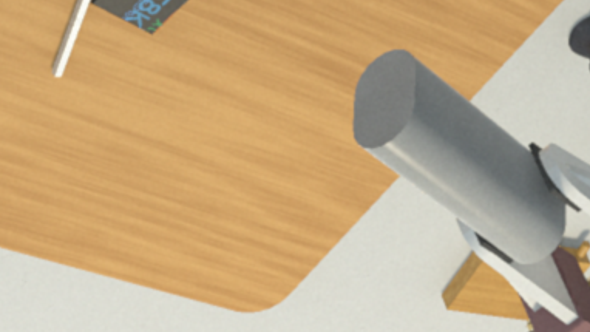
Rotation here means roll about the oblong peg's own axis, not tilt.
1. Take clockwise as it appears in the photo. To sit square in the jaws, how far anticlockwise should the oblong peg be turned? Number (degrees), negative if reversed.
18
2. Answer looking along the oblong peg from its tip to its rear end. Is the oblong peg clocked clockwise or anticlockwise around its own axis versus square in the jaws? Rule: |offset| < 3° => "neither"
Clockwise
